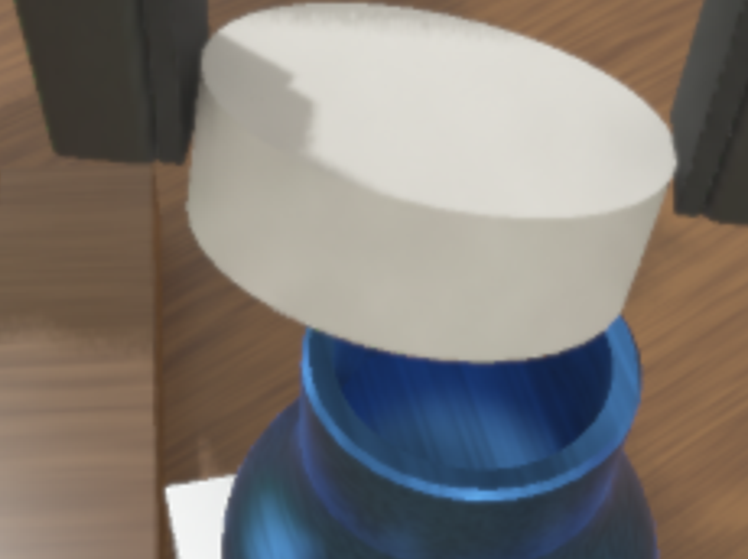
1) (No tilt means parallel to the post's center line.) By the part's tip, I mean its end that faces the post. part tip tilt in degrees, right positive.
-6
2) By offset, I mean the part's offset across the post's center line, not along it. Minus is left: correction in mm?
8 mm
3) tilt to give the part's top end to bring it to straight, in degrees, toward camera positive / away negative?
+17°
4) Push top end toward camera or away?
toward
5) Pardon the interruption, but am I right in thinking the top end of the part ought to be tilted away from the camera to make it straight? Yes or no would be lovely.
No
